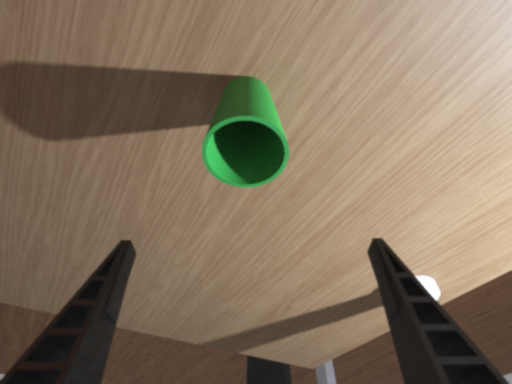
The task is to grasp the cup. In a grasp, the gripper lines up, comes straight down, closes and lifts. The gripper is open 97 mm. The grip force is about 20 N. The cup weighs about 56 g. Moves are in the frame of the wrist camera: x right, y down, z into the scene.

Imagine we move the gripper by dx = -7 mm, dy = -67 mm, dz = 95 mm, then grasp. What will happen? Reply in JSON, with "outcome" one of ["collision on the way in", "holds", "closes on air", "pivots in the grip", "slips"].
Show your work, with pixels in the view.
Open fingertips: (175, 130) and (311, 129)
Their height above the table: 97 mm
Way in: clear.
Between the pads: nothing. They close 3 mm short of it.
Answer: {"outcome": "closes on air"}

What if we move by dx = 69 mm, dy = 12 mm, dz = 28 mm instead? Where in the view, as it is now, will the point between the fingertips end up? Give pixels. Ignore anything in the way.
(389, 260)

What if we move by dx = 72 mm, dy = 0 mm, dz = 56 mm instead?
(375, 229)

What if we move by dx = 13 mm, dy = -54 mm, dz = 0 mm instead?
(283, 114)

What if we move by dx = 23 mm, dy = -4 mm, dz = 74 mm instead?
(288, 220)
